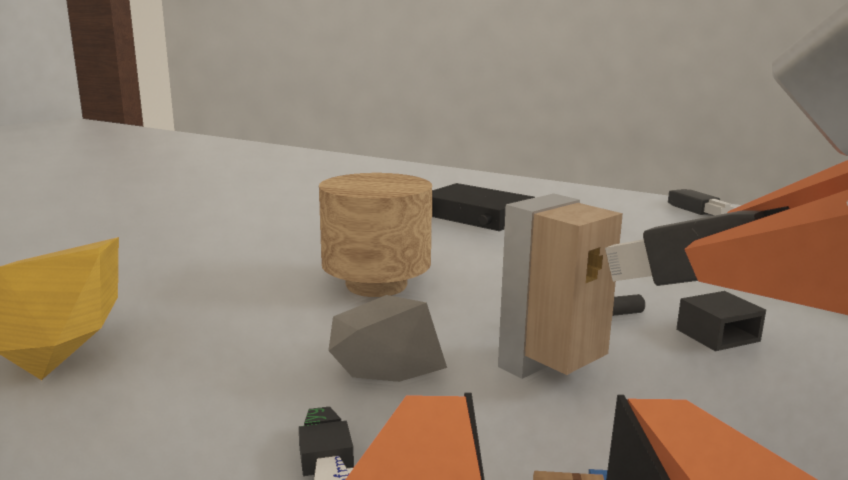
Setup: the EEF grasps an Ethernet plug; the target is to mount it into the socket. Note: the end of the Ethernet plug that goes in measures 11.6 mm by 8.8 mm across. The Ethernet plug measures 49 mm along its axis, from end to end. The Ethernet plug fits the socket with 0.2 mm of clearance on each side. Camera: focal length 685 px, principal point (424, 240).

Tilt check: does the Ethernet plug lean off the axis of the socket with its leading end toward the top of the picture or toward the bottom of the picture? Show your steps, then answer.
Leading end at (612, 262)
20 mm back along its center line: (669, 253)
If it were straight, that would be at (666, 279)
The difference has a component of 25.1 px toward the top of the picture
At about 3.14 px/mm, that's 25.1 / 3.14 = 8.0 mm
Its back end leans asin(8.0 / 20) = 24° that way, so its leading end points toward the bottom of the picture
Final answer: down
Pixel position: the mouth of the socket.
(592, 265)
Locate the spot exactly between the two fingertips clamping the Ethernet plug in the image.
(711, 245)
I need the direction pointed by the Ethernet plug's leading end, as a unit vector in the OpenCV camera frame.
[-0.72, 0.17, 0.67]
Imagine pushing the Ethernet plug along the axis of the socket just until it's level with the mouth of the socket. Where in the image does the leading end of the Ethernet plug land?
(593, 257)
